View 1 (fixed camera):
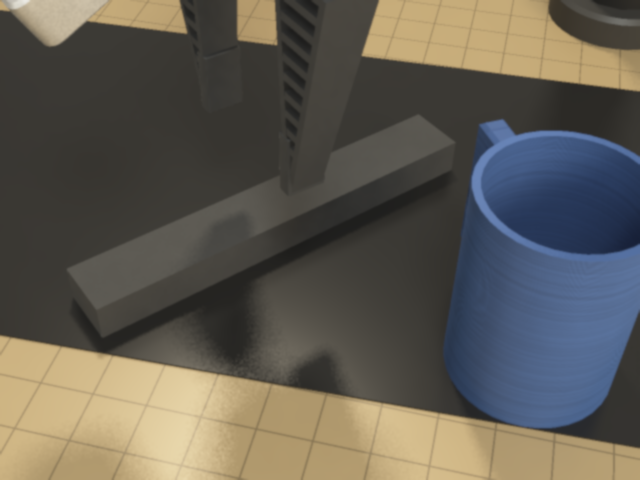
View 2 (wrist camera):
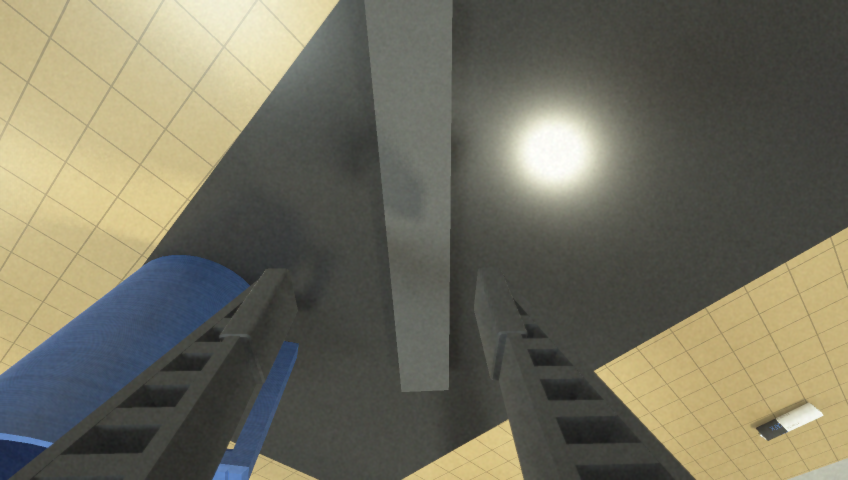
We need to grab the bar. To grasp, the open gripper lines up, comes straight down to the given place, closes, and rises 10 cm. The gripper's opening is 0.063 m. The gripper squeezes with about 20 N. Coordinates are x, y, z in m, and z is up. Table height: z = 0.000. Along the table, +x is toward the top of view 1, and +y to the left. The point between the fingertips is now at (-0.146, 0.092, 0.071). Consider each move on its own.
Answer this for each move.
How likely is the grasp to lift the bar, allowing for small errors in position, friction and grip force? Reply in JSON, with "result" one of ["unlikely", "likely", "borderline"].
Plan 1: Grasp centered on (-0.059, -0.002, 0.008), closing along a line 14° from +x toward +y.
{"result": "borderline"}
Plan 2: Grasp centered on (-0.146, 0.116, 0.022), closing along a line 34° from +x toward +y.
{"result": "unlikely"}
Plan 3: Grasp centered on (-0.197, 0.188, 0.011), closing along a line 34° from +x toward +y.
{"result": "unlikely"}
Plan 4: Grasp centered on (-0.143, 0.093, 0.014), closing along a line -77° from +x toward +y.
{"result": "unlikely"}
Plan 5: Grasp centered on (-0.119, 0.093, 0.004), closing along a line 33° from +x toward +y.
{"result": "likely"}
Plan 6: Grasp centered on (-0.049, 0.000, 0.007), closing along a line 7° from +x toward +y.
{"result": "unlikely"}
